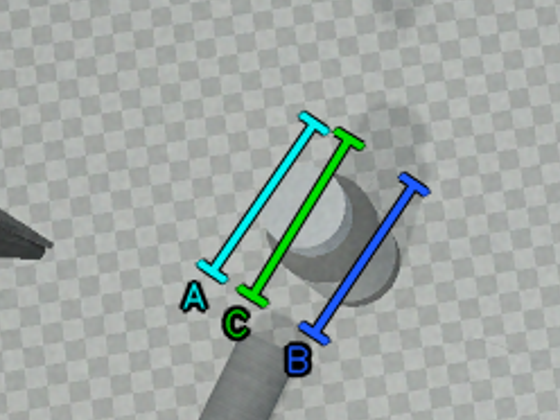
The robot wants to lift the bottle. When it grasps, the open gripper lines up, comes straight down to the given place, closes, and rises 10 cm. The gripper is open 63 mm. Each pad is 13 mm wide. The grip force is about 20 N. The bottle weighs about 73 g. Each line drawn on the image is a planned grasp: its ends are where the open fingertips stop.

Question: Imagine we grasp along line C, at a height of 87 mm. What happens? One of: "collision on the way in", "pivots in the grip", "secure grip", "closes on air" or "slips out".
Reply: secure grip
